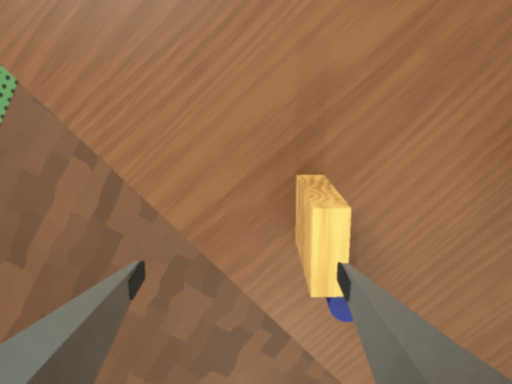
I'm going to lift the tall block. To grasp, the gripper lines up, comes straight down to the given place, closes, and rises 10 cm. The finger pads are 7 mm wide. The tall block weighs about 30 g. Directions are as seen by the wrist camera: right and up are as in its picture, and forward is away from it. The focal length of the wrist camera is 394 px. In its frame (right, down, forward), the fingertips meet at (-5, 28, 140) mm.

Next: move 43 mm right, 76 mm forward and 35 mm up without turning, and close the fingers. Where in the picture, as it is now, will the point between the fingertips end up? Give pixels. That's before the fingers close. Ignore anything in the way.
(324, 178)

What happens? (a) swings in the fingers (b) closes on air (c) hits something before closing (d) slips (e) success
e

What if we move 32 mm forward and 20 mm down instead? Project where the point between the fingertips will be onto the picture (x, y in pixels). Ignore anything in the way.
(244, 302)

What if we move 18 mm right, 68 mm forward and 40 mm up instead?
(279, 168)

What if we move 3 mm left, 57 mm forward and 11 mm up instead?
(239, 225)

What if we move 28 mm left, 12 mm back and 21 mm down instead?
(151, 342)
